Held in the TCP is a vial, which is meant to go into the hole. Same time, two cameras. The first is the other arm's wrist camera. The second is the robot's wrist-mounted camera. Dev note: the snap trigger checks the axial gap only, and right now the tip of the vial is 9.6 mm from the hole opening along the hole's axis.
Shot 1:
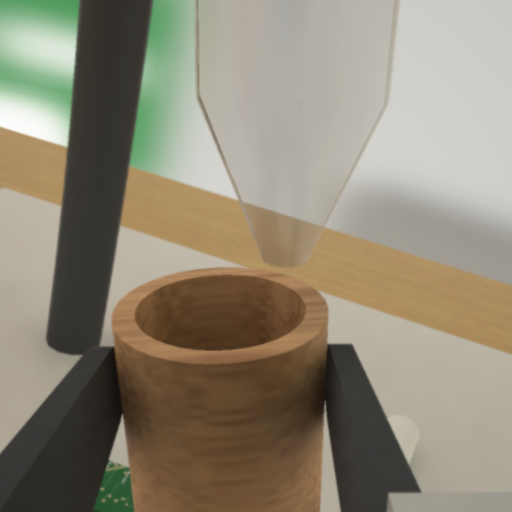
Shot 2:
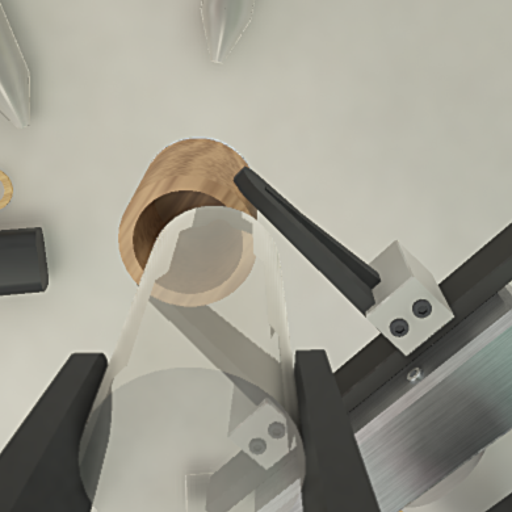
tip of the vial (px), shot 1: [284, 259]
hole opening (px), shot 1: [220, 307]
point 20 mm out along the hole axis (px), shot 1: [216, 194]
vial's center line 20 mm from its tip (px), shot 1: [290, 134]
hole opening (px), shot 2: [187, 243]
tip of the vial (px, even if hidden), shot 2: [219, 232]
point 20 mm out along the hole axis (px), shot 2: [180, 273]
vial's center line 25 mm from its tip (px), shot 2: [215, 268]
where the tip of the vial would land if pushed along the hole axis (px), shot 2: [221, 220]
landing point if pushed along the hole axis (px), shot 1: [284, 312]

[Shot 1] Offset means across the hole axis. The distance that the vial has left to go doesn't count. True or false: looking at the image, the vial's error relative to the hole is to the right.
True

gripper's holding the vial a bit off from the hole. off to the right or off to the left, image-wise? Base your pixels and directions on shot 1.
to the right

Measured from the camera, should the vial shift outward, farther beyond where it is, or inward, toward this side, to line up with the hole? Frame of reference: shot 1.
Outward

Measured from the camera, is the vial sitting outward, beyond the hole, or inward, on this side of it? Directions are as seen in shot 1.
Inward

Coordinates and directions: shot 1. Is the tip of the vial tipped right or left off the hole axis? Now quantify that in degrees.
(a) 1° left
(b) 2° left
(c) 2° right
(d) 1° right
b

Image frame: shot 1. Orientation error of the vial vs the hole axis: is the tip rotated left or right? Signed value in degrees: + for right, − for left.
-2

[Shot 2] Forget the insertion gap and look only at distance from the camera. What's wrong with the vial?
Too close to the camera.

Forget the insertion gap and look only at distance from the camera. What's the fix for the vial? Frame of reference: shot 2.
Move it away from the camera.
